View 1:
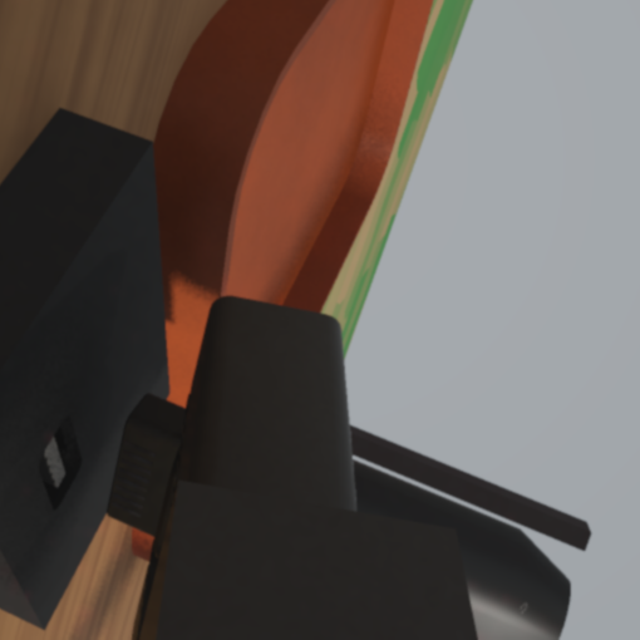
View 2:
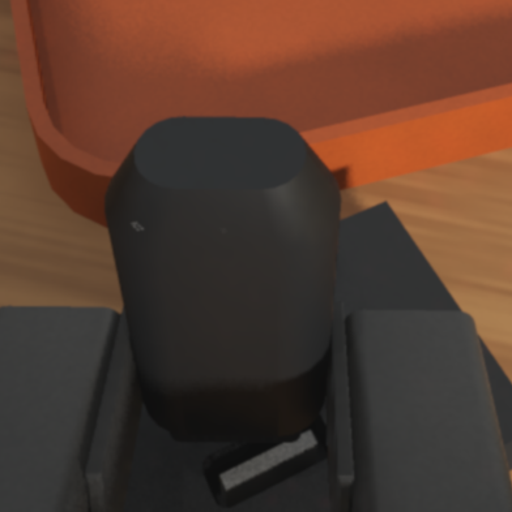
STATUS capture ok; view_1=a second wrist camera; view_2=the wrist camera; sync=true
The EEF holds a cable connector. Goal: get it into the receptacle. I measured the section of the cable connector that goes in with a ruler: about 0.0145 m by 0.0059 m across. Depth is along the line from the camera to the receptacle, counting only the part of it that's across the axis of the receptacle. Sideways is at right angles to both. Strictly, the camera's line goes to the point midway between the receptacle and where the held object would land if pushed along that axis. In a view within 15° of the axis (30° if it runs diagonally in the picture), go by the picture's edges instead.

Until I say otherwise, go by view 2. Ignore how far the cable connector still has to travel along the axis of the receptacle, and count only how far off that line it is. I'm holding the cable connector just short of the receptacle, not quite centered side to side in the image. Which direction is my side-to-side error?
Leftward.
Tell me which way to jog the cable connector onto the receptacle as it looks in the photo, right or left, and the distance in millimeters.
Right, 3.5 millimeters
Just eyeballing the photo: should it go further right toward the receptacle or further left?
It should go further right.
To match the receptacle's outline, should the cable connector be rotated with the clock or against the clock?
against
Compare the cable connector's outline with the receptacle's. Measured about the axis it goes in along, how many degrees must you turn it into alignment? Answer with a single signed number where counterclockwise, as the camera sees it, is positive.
+27 degrees
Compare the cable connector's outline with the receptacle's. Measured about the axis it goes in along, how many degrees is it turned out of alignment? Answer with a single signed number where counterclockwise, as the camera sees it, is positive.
-27 degrees
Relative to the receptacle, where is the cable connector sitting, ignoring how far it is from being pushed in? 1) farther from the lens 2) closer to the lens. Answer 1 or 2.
1
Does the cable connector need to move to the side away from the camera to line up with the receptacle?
No
